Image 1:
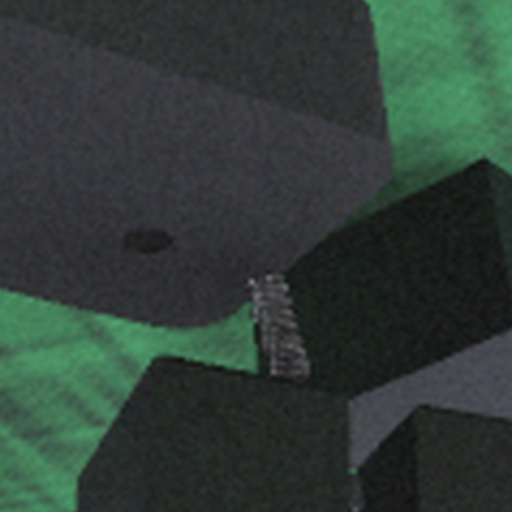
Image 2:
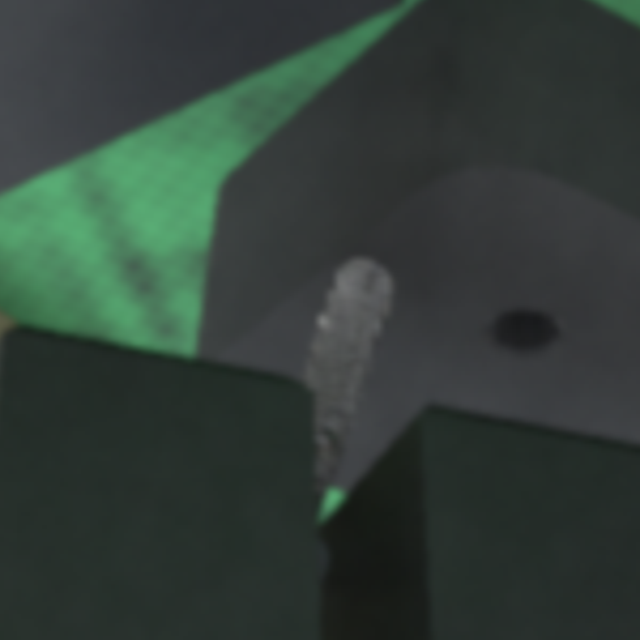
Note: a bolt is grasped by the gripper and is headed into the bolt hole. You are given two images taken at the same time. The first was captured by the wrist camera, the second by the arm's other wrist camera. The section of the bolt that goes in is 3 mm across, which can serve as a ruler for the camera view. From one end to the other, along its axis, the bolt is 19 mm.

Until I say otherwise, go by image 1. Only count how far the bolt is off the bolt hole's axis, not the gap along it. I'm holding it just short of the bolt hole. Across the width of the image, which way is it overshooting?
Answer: To the right.

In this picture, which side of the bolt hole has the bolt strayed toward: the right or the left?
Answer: It has strayed toward the right.

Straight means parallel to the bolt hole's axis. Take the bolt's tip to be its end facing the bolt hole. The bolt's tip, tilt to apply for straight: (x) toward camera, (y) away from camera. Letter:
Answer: y

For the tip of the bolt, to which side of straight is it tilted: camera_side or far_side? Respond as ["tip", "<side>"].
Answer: ["tip", "camera_side"]

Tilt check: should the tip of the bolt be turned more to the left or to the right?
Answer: right

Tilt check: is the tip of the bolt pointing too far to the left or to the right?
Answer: left

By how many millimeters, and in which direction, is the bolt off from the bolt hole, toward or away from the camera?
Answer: 4.8 mm away from the camera
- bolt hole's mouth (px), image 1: [147, 244]
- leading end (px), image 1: [264, 281]
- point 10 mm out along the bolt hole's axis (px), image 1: [151, 365]
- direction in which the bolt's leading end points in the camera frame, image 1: [-0.30, -0.78, 0.55]
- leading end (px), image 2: [365, 280]
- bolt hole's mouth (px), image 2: [524, 334]
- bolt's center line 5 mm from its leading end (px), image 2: [341, 354]
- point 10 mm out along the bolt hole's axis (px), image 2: [523, 511]
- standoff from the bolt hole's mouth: 0.9 mm
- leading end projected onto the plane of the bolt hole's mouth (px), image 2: [366, 265]
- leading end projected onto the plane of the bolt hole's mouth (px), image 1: [263, 271]
